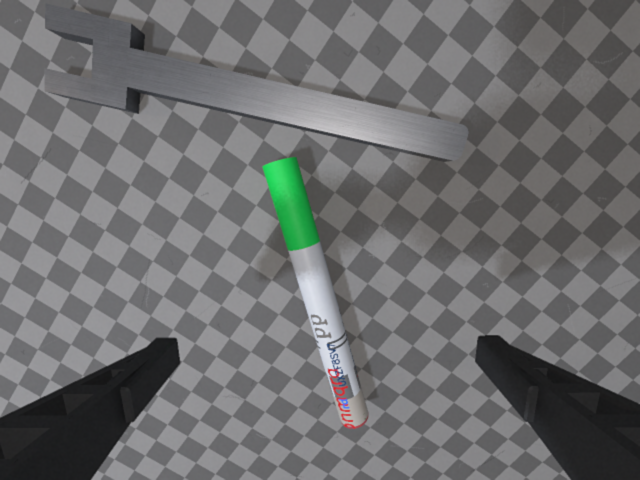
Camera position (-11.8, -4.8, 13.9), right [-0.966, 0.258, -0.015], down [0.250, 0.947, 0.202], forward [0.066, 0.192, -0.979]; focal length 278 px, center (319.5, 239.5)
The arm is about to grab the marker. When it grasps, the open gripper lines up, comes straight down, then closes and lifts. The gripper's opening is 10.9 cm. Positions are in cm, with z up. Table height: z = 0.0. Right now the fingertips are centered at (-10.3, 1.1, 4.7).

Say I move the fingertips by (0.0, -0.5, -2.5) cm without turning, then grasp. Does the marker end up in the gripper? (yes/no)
no

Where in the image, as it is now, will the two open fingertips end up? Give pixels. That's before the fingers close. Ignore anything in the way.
(204, 308) and (444, 306)
